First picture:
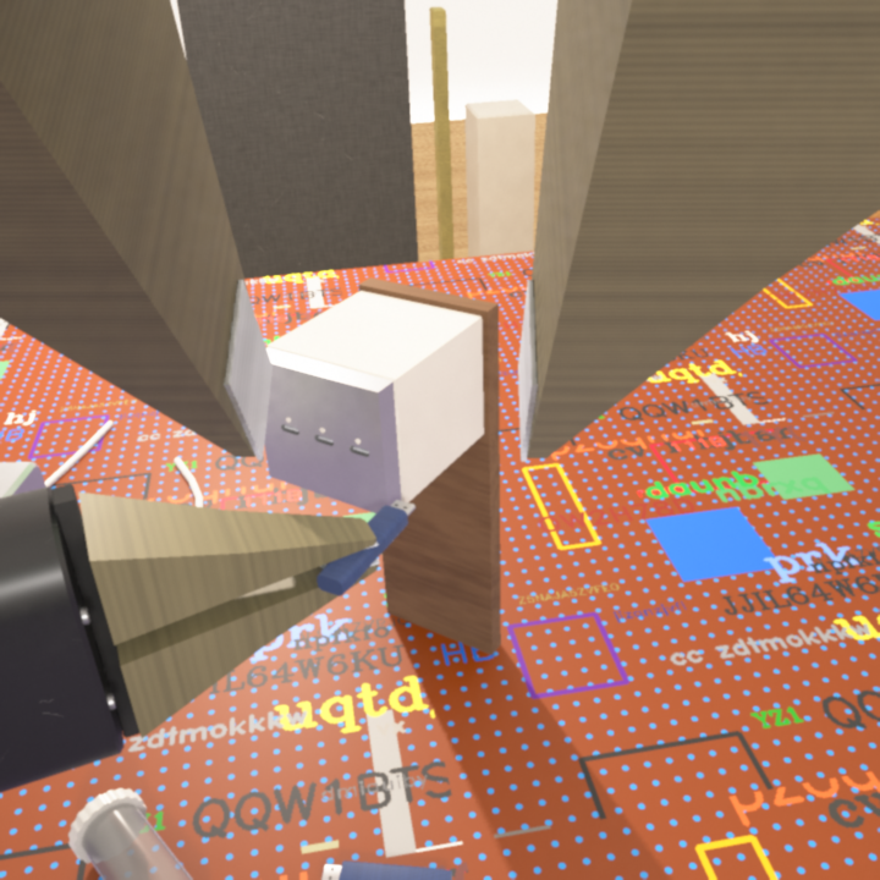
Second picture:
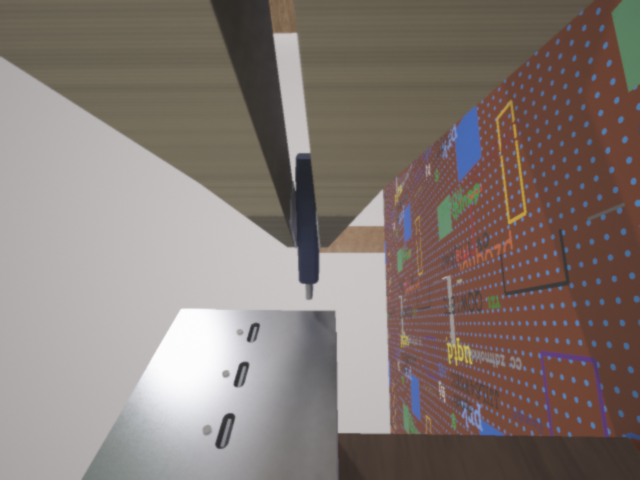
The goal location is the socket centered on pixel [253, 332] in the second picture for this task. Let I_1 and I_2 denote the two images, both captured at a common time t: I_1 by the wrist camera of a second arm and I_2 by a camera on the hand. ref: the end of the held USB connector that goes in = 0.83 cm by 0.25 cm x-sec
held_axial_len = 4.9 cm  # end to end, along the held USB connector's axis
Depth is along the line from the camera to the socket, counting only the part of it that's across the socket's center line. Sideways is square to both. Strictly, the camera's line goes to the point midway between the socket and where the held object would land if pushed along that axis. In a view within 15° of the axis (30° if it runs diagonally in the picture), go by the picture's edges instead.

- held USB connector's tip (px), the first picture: x=405, y=504
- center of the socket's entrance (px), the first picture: x=359, y=451
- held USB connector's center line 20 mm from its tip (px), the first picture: x=376, y=535
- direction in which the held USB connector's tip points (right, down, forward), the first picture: [0.47, -0.48, 0.74]
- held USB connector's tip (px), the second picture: x=309, y=294
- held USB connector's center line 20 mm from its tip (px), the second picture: x=308, y=243
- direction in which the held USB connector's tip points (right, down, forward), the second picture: [0.00, 0.91, 0.41]
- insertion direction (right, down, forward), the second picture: [0.01, 0.88, 0.48]
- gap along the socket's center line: 0 mm
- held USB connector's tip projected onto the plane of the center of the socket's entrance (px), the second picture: x=309, y=295
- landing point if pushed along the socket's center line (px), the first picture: x=406, y=503
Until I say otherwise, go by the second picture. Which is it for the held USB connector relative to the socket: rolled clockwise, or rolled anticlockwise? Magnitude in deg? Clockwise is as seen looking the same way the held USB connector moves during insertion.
0°
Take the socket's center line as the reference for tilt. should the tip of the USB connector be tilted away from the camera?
yes
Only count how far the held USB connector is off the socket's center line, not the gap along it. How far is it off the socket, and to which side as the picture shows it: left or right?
19 mm to the right
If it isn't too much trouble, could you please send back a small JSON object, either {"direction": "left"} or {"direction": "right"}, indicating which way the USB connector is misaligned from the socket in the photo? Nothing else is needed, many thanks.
{"direction": "right"}
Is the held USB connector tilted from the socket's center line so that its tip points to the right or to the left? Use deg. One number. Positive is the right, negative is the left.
-1
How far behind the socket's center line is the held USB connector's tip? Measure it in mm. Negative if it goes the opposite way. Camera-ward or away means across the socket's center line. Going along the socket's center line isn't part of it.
16
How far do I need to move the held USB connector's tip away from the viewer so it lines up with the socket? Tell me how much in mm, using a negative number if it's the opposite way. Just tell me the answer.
-16
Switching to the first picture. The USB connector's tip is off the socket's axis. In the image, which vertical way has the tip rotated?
Up
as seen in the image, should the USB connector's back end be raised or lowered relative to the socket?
it should be raised.
